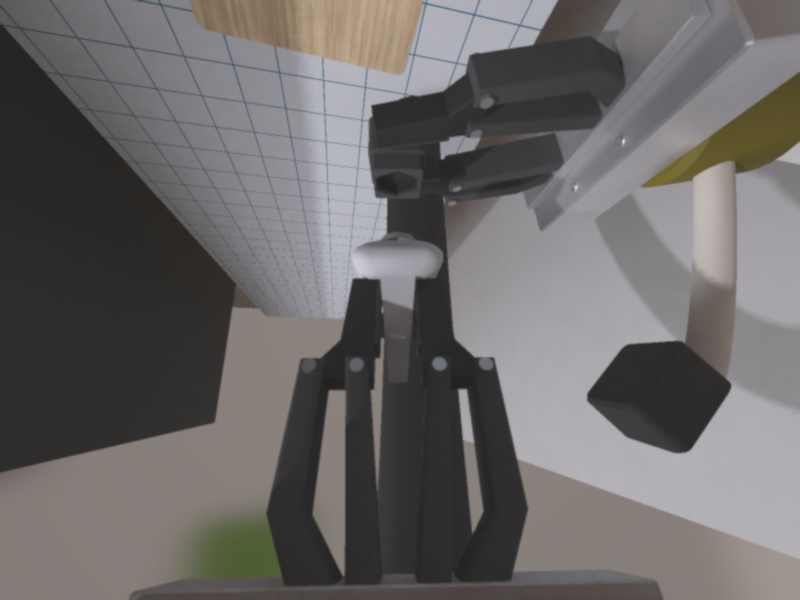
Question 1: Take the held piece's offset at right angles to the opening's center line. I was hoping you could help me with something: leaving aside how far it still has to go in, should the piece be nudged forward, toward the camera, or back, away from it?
forward
